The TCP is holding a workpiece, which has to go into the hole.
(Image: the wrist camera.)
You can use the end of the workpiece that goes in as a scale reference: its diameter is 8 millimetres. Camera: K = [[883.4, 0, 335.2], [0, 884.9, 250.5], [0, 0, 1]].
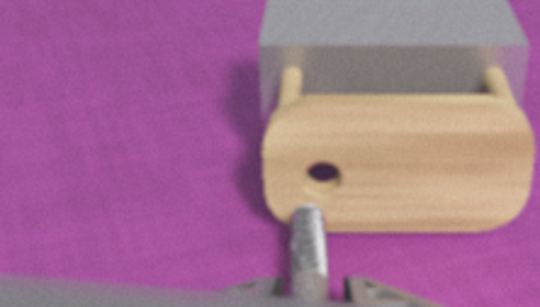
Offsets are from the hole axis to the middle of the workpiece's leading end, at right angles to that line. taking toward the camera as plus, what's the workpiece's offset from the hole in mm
-7.4 mm

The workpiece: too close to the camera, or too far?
Too far

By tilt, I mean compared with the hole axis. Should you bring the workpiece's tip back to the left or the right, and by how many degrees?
The right, 2°

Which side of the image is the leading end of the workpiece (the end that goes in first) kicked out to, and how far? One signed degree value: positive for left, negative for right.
2°

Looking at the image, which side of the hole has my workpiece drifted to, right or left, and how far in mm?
Left, 3.2 mm

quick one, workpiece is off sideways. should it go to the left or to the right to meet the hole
to the right

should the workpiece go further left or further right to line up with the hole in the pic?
further right
